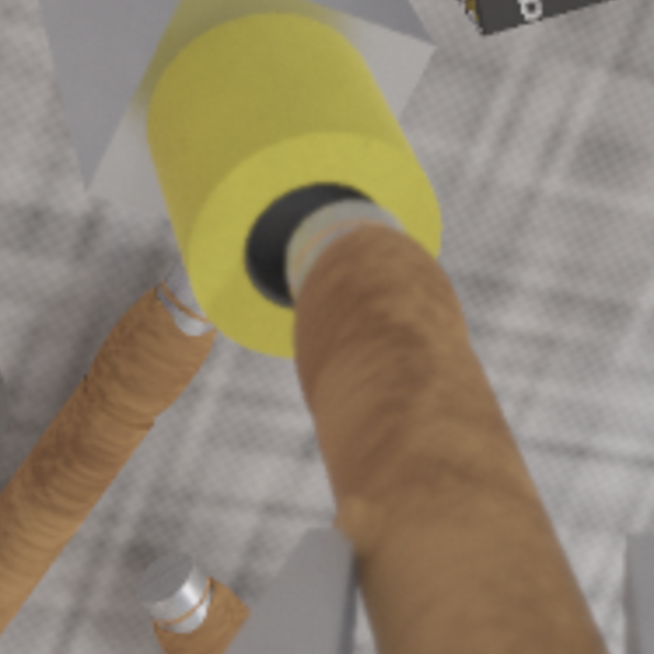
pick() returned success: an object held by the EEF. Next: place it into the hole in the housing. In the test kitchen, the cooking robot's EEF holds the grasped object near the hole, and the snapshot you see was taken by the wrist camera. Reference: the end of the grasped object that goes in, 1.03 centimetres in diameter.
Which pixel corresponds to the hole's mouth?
(316, 247)
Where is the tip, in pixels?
(348, 256)
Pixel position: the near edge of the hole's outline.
(294, 194)
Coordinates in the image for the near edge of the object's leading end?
(327, 206)
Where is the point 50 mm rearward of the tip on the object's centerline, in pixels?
(475, 611)
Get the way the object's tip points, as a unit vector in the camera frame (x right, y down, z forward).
[-0.22, -0.28, 0.93]
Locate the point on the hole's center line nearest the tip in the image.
(345, 315)
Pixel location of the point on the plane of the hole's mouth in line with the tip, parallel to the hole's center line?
(319, 190)
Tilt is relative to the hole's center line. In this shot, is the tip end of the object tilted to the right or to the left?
It's tilted to the right.
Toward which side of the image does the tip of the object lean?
Right
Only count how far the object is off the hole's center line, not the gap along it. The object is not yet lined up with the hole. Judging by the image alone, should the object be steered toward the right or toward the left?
Toward the left
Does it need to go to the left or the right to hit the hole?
left
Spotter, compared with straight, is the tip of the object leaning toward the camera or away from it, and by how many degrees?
Away from the camera, 7°
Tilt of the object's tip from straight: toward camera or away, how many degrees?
Away, 7°
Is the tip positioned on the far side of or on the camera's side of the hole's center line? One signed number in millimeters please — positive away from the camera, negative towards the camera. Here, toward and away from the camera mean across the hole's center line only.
-5
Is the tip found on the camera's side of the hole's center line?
Yes
